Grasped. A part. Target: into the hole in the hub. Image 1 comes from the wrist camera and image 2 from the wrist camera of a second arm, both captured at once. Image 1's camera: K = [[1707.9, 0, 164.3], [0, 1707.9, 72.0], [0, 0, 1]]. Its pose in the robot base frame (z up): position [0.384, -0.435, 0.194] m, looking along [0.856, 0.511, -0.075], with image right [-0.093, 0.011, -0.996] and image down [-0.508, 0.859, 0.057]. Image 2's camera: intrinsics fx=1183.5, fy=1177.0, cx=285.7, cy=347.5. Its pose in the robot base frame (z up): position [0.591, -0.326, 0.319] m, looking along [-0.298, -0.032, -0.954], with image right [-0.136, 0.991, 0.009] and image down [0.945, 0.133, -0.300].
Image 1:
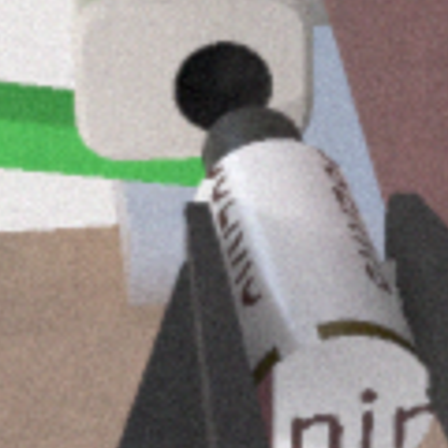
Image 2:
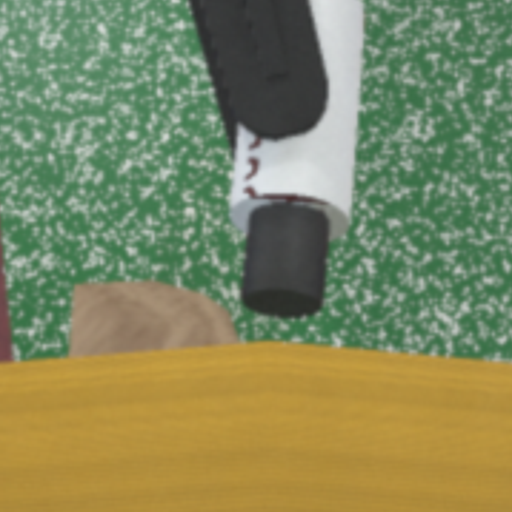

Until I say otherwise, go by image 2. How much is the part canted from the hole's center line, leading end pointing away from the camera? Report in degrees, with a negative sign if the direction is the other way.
-4

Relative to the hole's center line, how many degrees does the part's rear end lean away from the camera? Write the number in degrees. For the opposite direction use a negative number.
4

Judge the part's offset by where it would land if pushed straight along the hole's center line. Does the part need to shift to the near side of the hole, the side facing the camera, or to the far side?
near

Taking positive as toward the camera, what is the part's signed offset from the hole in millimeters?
-1.8 mm

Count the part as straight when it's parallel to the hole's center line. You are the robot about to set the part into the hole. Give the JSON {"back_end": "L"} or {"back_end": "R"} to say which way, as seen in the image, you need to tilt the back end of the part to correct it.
{"back_end": "L"}

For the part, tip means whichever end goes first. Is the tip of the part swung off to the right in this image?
No.
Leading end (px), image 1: (251, 148)
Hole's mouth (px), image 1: (223, 88)
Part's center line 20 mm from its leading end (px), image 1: (285, 249)
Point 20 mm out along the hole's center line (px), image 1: (238, 162)
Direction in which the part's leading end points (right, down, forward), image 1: [-0.12, -0.46, 0.88]
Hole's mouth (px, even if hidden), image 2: (279, 421)
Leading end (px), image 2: (281, 304)
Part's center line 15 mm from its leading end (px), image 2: (291, 203)
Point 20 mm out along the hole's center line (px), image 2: (279, 273)
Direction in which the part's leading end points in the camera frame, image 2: [-0.08, 0.94, -0.33]
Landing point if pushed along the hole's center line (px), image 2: (281, 424)
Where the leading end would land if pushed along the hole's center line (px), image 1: (237, 89)

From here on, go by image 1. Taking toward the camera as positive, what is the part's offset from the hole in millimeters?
-0.6 mm

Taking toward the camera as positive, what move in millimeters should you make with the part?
0.6 mm
